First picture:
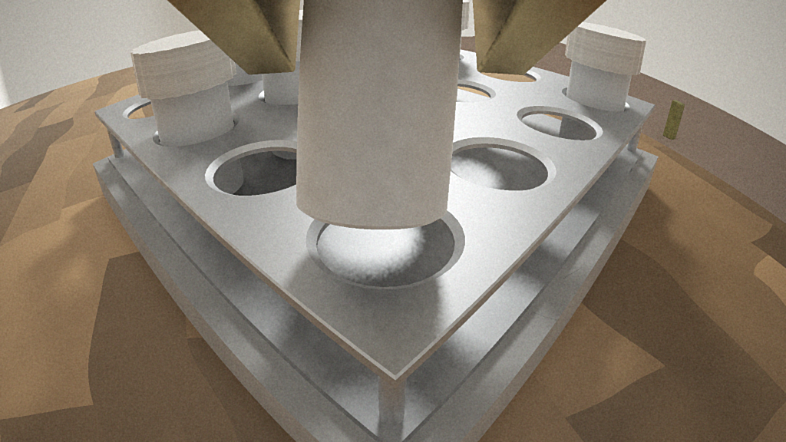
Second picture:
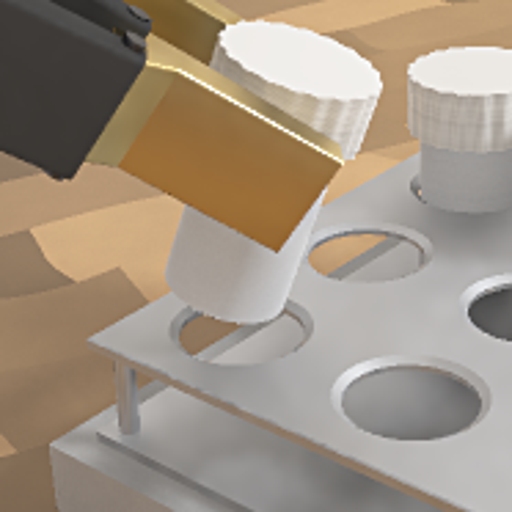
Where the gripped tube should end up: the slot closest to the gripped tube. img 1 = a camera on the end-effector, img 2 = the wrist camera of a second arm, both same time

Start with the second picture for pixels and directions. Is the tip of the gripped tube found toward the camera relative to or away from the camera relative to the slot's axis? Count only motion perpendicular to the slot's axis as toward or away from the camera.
Away
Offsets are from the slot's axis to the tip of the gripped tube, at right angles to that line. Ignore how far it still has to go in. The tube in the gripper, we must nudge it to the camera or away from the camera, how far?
To the camera, 2.5 mm.
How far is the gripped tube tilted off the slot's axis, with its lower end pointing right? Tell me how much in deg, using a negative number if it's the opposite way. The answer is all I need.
-19
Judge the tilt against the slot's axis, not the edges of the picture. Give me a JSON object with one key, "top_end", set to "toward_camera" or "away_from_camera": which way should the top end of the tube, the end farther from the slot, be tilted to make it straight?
{"top_end": "away_from_camera"}
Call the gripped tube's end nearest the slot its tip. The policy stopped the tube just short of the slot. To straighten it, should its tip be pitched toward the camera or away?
Its tip should be pitched toward the camera.
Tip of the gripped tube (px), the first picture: (371,209)
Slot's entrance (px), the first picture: (385,233)
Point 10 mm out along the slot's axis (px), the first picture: (385,191)
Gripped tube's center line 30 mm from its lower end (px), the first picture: (380,44)
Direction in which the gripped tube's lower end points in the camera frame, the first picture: [-0.06, 0.95, 0.29]
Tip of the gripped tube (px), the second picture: (223,290)
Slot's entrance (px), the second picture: (241,327)
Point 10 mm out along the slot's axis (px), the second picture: (239,287)
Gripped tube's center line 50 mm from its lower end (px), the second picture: (290,89)
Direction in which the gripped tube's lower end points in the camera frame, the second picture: [-0.25, 0.81, 0.53]
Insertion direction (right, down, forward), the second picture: [0.07, 0.87, 0.49]
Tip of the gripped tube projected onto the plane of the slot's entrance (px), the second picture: (224,322)
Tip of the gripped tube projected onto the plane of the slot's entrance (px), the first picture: (372,244)
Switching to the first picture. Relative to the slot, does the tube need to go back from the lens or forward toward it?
Back from the lens, 3.5 mm.
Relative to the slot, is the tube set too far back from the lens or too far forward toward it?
Too far forward toward the lens, 3.5 mm.
